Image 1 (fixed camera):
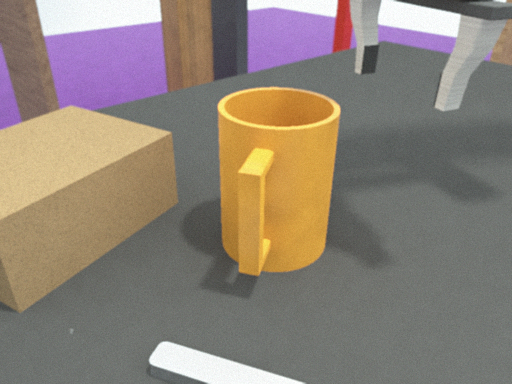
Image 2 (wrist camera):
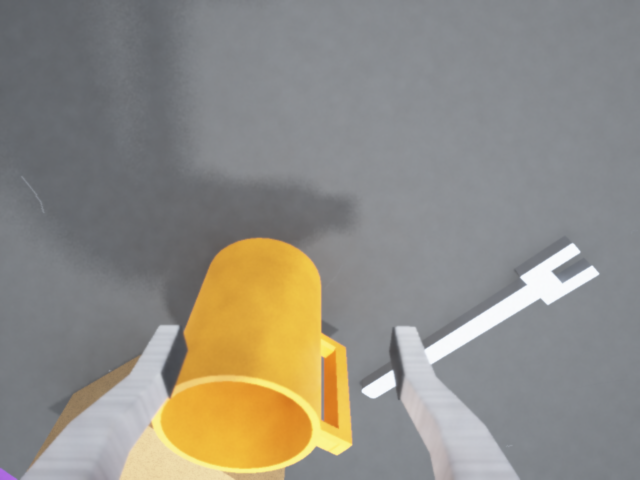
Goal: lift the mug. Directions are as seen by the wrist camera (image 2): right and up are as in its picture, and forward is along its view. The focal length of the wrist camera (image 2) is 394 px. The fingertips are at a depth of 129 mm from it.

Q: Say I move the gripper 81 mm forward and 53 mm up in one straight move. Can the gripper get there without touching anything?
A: Yes.

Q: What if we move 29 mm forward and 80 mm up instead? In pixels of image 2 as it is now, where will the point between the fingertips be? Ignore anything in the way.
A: [294, 120]

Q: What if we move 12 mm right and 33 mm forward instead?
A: [324, 318]

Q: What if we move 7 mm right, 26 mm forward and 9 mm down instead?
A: [311, 345]

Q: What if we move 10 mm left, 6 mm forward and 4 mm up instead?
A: [258, 321]

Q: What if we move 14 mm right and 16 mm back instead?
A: [332, 352]

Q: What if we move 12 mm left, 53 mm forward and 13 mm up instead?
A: [271, 281]

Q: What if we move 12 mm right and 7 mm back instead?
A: [324, 345]

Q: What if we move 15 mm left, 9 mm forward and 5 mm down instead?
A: [246, 347]
